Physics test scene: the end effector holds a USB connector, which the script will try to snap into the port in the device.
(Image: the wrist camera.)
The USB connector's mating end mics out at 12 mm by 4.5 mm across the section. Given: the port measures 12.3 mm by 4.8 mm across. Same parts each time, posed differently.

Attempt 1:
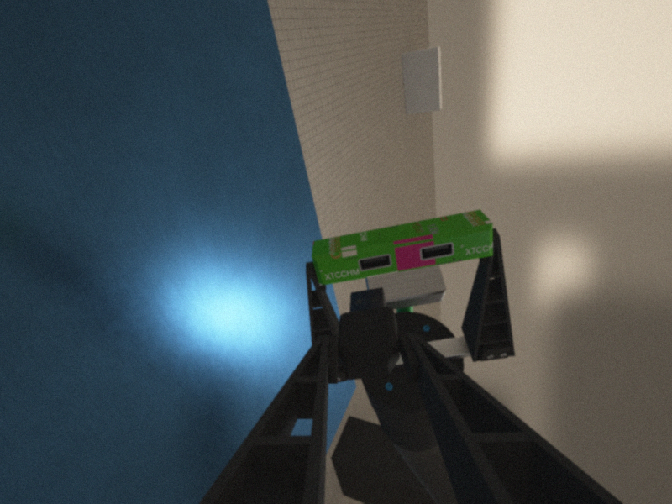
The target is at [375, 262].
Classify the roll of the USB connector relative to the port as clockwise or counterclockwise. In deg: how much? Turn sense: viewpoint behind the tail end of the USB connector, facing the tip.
counterclockwise, 4 degrees

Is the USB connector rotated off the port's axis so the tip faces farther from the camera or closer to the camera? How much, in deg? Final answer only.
closer, 6 degrees

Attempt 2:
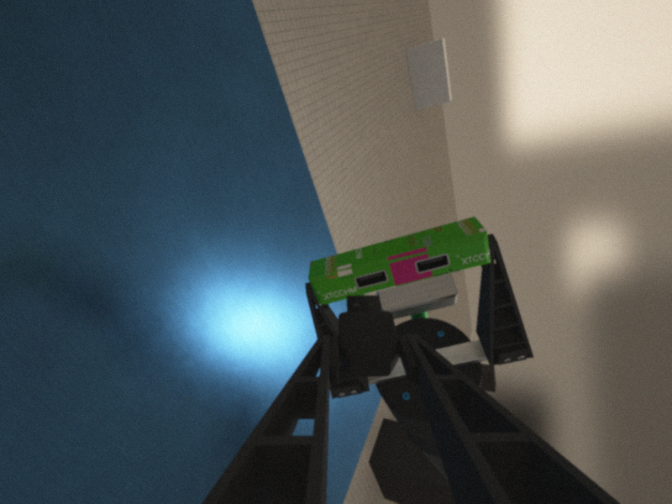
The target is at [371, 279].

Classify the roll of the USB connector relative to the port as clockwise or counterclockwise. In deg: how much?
clockwise, 17 degrees

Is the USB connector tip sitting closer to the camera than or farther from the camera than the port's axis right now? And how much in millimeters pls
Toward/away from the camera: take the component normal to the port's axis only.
closer, 3.6 mm

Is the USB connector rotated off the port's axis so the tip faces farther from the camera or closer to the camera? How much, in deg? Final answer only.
closer, 1 degree

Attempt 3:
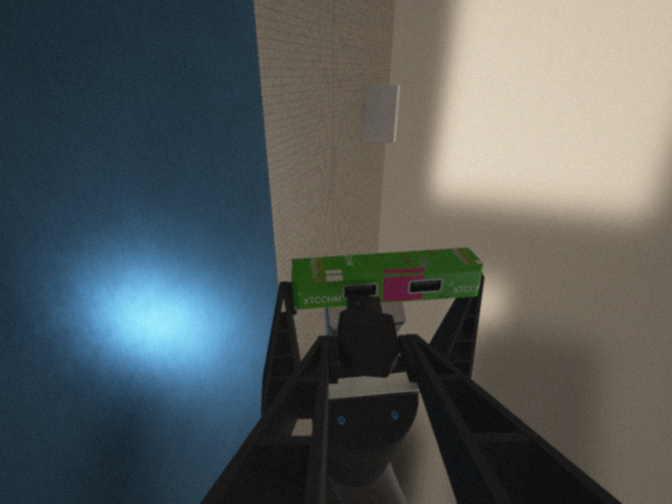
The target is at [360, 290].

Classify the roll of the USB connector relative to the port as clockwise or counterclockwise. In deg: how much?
clockwise, 9 degrees

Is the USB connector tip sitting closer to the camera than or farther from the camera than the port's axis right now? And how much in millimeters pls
0.0 mm

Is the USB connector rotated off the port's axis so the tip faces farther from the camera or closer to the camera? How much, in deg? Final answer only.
closer, 1 degree

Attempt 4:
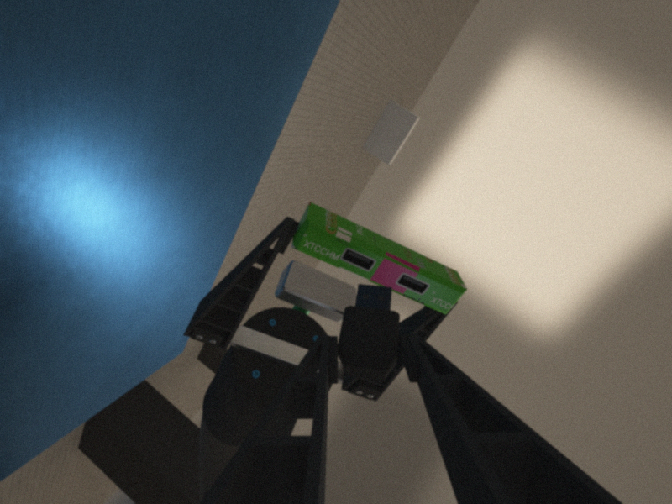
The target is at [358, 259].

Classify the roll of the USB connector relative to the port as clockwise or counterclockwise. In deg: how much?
counterclockwise, 28 degrees

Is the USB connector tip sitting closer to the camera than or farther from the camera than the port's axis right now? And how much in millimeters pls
farther, 3.6 mm

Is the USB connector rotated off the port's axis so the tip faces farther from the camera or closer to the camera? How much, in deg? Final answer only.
closer, 12 degrees

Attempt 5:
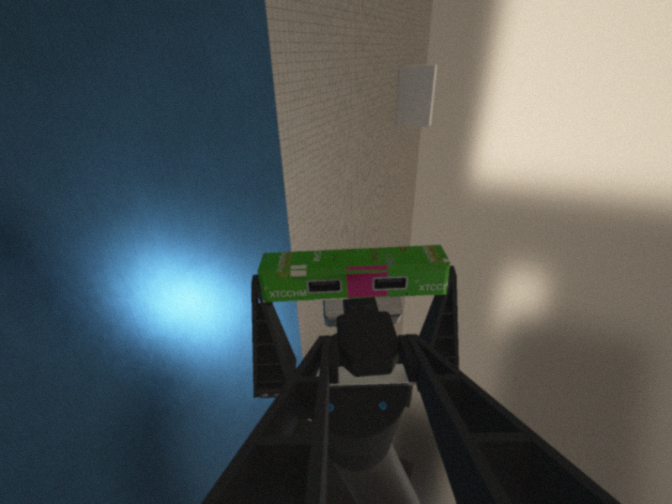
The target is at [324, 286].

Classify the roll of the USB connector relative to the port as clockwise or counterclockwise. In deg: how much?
0 degrees

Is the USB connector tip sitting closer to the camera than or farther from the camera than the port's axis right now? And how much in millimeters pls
farther, 1.4 mm

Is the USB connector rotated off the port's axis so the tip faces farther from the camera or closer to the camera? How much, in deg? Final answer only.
farther, 3 degrees

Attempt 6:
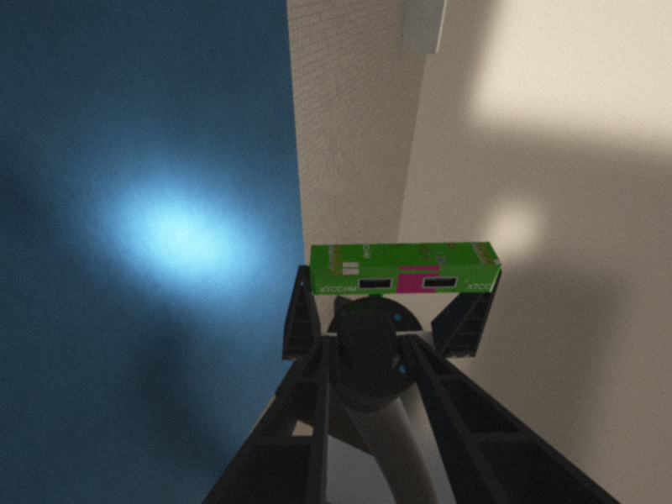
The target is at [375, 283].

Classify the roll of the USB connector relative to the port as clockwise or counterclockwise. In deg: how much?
0 degrees

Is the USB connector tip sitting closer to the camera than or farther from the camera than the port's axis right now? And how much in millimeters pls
farther, 0.4 mm

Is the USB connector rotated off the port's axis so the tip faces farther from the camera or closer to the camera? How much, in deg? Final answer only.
farther, 20 degrees

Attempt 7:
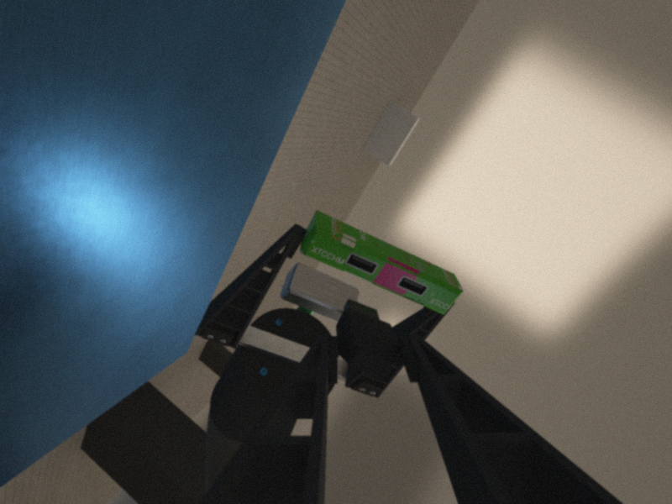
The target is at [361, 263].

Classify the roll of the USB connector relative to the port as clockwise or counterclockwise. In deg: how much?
counterclockwise, 2 degrees

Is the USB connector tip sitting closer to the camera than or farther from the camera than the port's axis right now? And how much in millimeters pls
farther, 4.7 mm

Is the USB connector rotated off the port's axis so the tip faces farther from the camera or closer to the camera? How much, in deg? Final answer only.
farther, 9 degrees

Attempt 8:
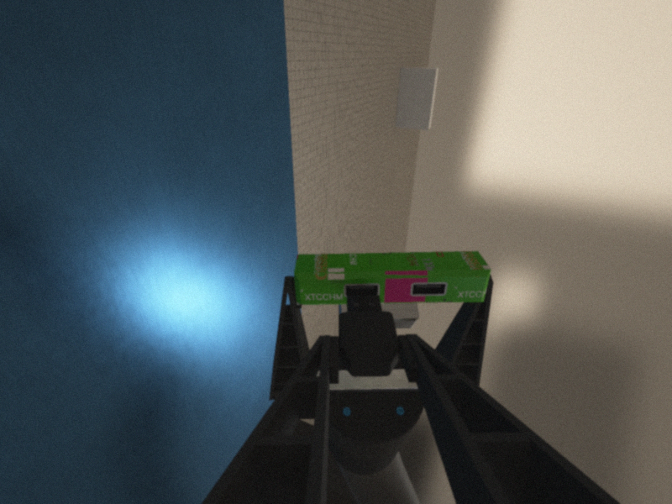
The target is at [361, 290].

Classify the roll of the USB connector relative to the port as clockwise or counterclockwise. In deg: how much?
0 degrees

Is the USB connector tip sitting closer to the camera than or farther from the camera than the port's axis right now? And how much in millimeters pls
0.0 mm

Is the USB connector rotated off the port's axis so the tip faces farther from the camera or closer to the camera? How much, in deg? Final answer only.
0 degrees
